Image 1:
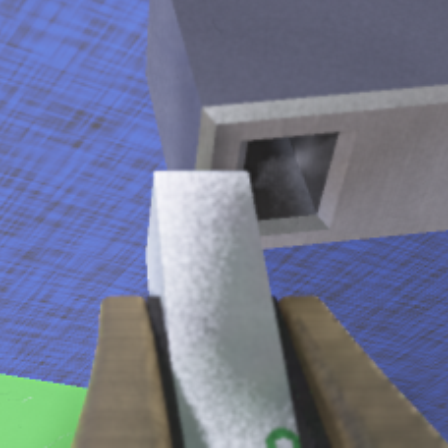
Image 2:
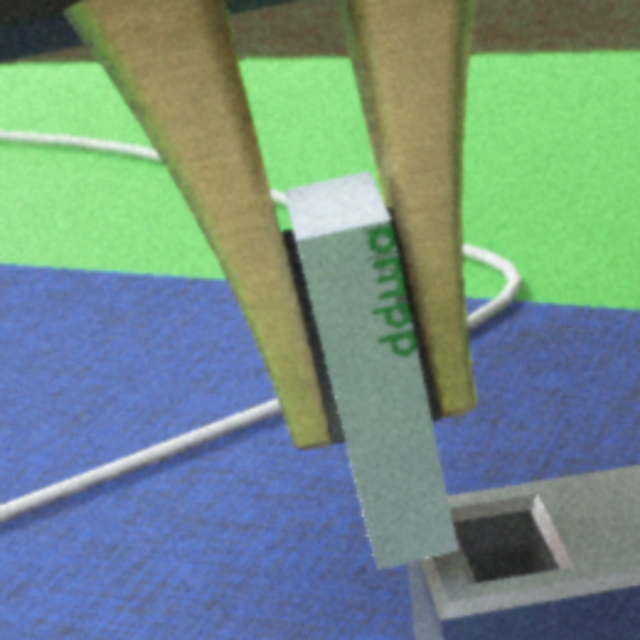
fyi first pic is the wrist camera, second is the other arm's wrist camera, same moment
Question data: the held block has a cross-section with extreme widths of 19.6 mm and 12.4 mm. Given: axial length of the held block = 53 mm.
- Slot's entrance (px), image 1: (287, 188)
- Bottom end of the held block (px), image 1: (194, 212)
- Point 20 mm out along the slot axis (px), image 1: (333, 316)
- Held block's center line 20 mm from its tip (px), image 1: (211, 351)
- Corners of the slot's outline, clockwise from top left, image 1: (251, 147), (344, 138), (320, 224), (236, 232)
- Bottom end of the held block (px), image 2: (408, 529)
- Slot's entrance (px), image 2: (504, 537)
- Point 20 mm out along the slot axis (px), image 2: (496, 422)
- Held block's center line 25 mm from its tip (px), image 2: (376, 385)
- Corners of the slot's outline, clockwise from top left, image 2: (451, 513), (529, 500), (561, 563), (477, 577)
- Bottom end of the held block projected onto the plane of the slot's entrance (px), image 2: (410, 548)
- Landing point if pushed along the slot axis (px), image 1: (189, 192)
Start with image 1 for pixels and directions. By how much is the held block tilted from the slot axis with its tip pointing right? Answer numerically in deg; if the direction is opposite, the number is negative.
+6
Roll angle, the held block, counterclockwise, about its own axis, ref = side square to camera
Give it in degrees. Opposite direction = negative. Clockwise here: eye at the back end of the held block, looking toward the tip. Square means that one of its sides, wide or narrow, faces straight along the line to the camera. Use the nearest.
-9
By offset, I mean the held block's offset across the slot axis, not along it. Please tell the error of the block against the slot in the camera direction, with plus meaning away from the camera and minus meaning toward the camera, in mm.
-5.2 mm
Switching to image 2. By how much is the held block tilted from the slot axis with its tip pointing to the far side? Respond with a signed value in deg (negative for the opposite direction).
+1
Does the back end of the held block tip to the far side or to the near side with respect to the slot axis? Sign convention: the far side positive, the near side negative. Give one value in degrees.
-1
